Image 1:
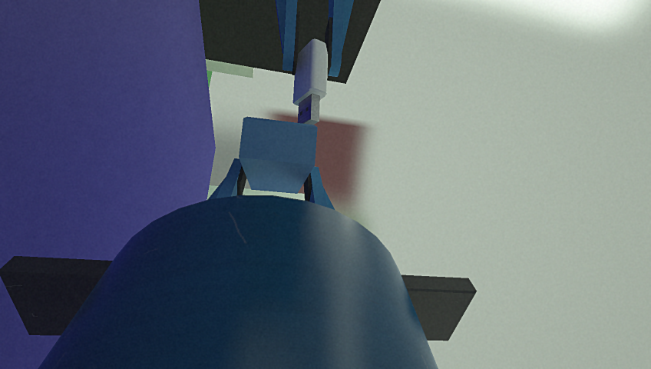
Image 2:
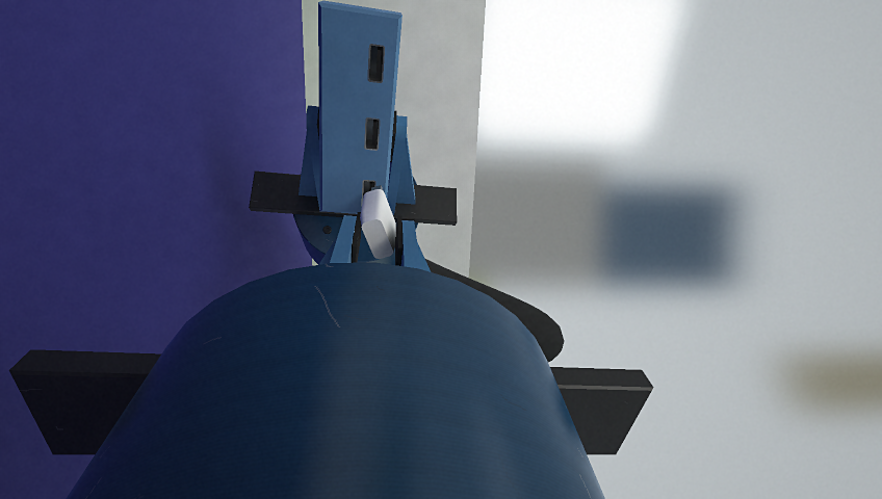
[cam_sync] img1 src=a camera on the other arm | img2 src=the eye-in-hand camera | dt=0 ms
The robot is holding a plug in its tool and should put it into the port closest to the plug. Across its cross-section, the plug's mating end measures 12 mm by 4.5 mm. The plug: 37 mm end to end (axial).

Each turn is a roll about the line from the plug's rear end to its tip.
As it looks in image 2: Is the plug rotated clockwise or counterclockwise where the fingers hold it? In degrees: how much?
counterclockwise, 23°

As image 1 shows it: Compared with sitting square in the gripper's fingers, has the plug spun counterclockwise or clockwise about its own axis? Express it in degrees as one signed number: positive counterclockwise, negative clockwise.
-23

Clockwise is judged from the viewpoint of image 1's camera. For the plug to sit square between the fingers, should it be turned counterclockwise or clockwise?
counterclockwise

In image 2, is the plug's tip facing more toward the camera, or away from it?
away
